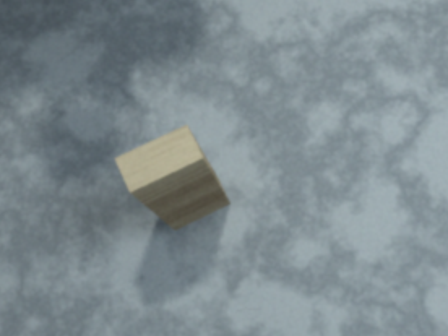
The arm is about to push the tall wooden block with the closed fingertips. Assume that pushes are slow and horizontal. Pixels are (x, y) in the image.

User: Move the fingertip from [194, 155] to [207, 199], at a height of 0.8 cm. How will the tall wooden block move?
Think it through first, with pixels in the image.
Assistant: In the image, it goes mostly down.
The center of mass is at [180, 184]. Projected to the push's height, it's at [194, 201].
The push's line passes right of the center of mass.
Pushing down, right of the center of mass, turns it clockwise.
Answer: It slides, and turns clockwise by about 35° (seen from above).
